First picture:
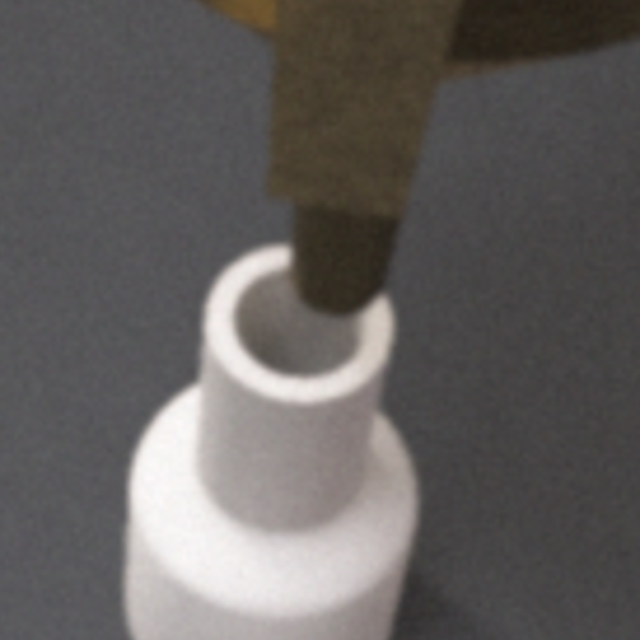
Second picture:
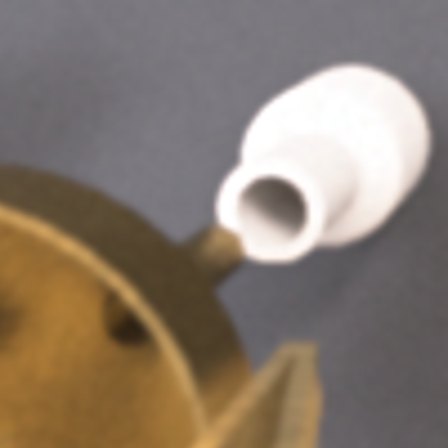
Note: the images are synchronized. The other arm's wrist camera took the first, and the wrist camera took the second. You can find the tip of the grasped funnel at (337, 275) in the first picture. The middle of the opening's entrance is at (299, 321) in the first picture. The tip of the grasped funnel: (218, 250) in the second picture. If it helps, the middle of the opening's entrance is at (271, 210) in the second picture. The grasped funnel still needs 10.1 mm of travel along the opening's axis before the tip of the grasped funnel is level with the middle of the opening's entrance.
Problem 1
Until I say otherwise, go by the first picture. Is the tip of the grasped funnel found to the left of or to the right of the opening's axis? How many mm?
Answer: 1.9 mm right

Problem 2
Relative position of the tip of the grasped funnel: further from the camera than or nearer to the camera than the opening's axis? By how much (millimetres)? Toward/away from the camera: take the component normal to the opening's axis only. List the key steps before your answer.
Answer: The first picture: tip at (337, 275), opening at (299, 321)
The second picture: tip at (218, 250), opening at (271, 210)
Let g be the gap along the axis, d the offset away from the first picture's camera, and s the offset to the right in the first picture
s ≈ 1.9 mm
In the first picture it looks 3.1 mm out along the axis: 0.55 g + 0.83 d - 0.01 s = 3.1
In the second picture it looks 7.0 mm out along the axis: 0.37 g - 0.71 d + 0.59 s = 7.0
Solving: g = 10.2 mm, d = -3.0 mm
Final answer: 3.0 mm nearer

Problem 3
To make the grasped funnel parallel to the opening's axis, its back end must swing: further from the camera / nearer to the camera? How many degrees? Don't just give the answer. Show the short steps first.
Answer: Tip at (337, 275)
10 mm back along its center line: (352, 181)
If it were straight, that would be at (353, 177)
The difference has a component of 4.1 px nearer to the camera
At about 13.95 px/mm, that's 4.1 / 13.95 = 0.3 mm
Its back end leans asin(0.3 / 10) = 2° that way, so its tip points further from the camera
Final answer: 2 deg further

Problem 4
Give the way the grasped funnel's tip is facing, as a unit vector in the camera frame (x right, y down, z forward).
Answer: [-0.03, 0.52, 0.85]

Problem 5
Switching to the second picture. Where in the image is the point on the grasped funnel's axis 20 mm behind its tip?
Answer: (145, 306)

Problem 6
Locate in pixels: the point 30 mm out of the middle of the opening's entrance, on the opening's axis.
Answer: (180, 287)

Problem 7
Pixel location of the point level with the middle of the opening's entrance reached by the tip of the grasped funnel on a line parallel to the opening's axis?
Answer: (247, 226)

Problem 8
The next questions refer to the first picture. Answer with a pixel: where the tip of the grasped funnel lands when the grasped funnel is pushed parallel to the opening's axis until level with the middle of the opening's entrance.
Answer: (322, 364)
